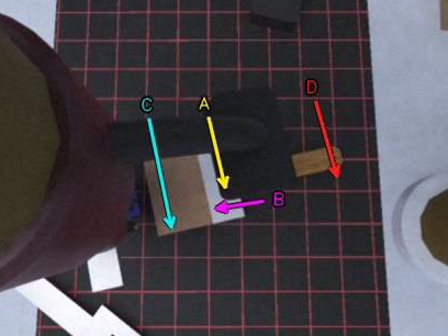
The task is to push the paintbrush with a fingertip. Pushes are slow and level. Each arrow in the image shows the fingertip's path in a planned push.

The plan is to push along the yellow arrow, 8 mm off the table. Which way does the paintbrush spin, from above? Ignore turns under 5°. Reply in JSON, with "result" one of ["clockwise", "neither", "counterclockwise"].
{"result": "neither"}
